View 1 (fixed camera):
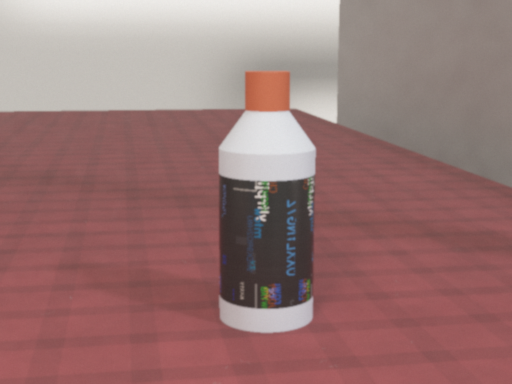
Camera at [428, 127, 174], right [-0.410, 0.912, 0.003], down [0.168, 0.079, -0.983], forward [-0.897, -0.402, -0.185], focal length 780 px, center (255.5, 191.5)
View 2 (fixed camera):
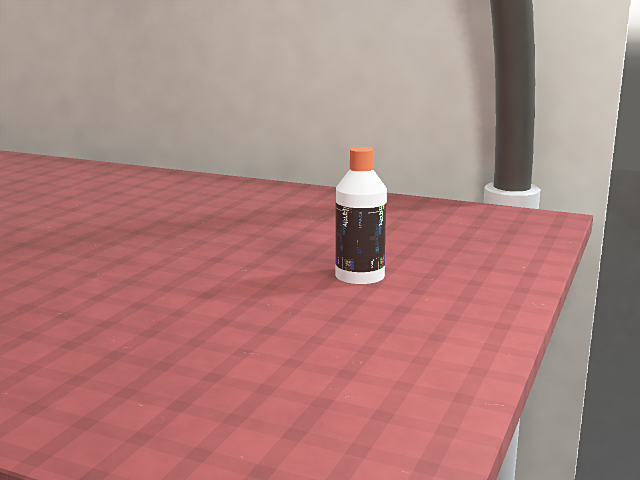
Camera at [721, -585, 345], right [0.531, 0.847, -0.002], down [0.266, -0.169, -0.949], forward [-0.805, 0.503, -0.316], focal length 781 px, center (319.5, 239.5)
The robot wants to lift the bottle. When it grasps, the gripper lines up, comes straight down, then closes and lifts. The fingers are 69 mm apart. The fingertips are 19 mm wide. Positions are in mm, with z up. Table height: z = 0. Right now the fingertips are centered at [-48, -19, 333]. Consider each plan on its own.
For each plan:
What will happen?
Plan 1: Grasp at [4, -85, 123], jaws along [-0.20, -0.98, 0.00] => It slips out as the fingers close.
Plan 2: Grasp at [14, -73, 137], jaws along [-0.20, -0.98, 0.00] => The fingers miss it, and close on air.
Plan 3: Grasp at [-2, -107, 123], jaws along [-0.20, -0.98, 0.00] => A finger hits the bottle on the way in.
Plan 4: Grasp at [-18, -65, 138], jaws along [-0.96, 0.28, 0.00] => It's held firmly, and lifts cleanly.
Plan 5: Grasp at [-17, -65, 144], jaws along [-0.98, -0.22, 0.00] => It's held firmly, and lifts cleanly.
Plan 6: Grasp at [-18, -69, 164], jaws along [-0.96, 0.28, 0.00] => The fingers miss it, and close on air.
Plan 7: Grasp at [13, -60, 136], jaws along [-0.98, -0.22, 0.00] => A finger hits the bottle on the way in.
